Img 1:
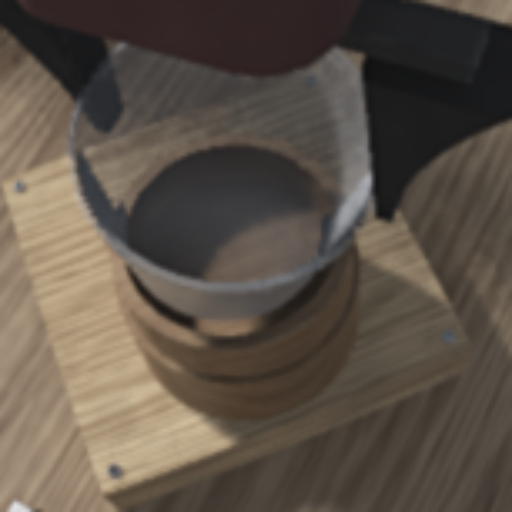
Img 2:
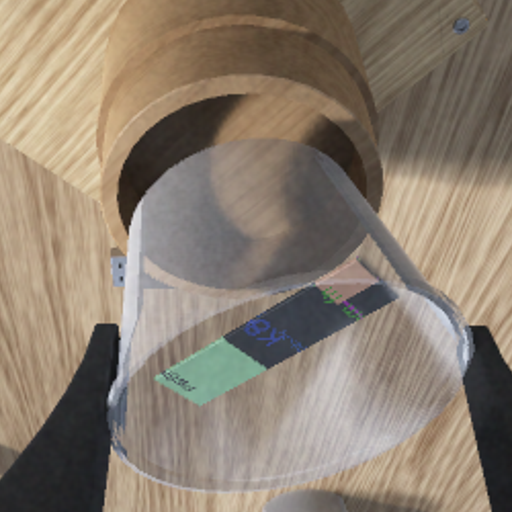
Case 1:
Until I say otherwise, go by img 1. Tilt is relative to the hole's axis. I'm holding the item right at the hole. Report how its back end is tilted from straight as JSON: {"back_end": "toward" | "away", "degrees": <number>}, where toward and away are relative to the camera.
{"back_end": "toward", "degrees": 6}

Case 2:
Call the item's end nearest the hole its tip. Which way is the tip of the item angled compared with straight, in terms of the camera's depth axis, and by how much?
Away from the camera, 6°

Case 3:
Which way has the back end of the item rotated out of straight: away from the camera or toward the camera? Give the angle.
Toward the camera, 6°

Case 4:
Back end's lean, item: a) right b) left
a

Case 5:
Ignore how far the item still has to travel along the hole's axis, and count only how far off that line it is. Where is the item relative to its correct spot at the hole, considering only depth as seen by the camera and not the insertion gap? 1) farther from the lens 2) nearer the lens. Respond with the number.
2

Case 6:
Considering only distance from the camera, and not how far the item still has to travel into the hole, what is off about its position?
It is too close to the camera

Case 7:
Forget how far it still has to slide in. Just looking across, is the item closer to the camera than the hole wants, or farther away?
closer

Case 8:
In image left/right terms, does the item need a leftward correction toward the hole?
No

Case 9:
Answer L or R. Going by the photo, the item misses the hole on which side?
L
